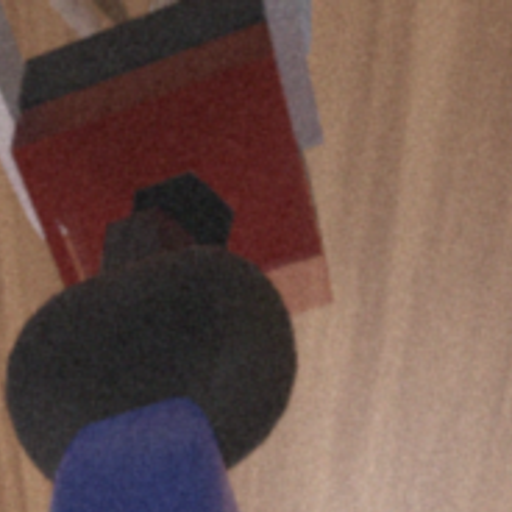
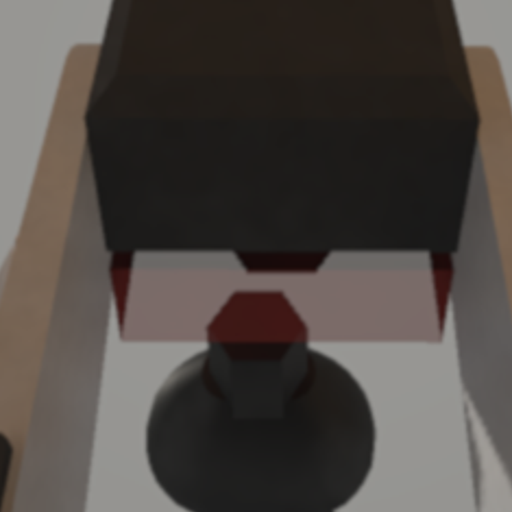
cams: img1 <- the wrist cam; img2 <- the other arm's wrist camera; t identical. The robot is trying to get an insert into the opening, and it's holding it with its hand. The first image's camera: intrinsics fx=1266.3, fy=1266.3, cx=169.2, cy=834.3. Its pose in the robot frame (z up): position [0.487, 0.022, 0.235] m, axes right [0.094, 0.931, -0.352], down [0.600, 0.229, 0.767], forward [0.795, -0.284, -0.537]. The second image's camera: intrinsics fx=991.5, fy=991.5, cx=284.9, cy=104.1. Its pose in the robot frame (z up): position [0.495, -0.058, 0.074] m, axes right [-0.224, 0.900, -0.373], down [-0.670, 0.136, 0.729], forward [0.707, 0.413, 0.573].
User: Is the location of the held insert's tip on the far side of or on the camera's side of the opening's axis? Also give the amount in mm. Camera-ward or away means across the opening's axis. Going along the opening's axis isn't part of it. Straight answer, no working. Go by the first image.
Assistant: camera's side, 2.0 mm
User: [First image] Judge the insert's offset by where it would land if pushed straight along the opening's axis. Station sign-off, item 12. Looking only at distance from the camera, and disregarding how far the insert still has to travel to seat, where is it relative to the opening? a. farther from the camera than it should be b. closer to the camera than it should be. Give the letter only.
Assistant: b
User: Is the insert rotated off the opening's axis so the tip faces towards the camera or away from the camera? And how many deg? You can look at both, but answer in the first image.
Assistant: towards, 1°
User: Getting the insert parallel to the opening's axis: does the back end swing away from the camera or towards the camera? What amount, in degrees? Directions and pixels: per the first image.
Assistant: towards, 1°
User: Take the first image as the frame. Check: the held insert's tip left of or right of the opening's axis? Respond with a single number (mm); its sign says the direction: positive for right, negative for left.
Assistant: -2.9
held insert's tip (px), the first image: (146, 255)
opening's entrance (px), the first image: (179, 230)
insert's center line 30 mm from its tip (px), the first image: (152, 461)
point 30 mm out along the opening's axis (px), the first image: (184, 407)
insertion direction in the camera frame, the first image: [-0.01, -0.76, 0.65]
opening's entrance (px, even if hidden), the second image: (281, 230)
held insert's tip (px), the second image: (257, 324)
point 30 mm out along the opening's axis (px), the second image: (281, 429)
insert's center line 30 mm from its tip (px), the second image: (262, 491)
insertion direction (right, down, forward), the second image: [0.00, -0.77, -0.64]
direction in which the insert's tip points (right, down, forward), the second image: [0.00, -0.75, -0.67]
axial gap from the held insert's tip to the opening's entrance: 9.0 mm
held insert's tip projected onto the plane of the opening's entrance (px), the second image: (255, 255)
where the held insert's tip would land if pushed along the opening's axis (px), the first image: (147, 209)
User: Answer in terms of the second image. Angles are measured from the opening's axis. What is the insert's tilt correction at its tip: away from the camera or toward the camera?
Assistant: The tip needs 2° away from the camera.
